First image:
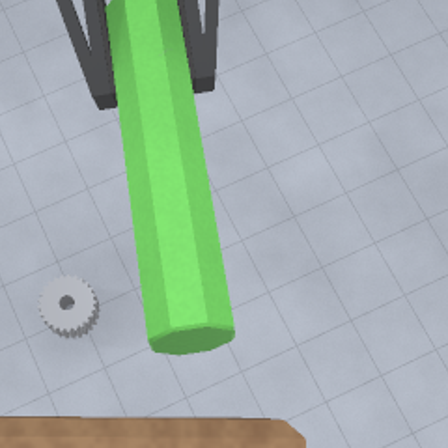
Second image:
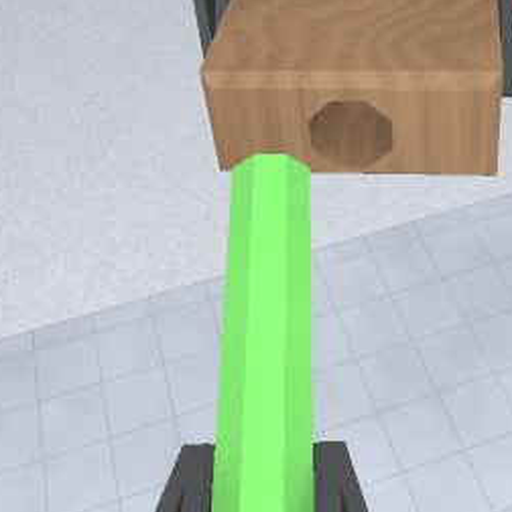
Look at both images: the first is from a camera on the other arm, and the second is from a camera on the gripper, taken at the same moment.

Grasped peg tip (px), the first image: x=192, y=341
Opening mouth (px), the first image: x=107, y=417
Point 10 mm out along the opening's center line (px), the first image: x=108, y=347
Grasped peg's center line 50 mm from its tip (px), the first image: x=150, y=66
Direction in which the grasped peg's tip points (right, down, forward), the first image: [0.12, 0.91, -0.40]
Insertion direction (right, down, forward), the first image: [-0.01, 0.98, -0.18]
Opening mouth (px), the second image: x=350, y=134
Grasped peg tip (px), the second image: x=271, y=175
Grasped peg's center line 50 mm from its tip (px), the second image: x=263, y=492
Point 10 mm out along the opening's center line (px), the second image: x=345, y=172
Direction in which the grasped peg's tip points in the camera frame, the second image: [-0.03, -0.77, 0.63]
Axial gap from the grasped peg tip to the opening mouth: 11.0 mm
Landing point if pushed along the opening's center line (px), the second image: x=282, y=134
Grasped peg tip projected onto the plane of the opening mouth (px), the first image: x=192, y=418
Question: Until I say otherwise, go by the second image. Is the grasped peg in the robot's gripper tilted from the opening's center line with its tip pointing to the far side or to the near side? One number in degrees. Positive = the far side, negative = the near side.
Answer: -11
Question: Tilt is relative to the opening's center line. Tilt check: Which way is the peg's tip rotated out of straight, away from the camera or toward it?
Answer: The tip is rotated 11° toward the camera.
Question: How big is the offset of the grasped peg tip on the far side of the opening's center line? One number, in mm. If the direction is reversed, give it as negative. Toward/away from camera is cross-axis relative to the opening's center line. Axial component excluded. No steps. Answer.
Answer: 3.1
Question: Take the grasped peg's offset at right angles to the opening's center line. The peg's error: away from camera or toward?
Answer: Away from the camera.
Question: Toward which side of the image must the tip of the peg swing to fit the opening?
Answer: Right
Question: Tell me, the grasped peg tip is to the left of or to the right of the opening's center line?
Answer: Left
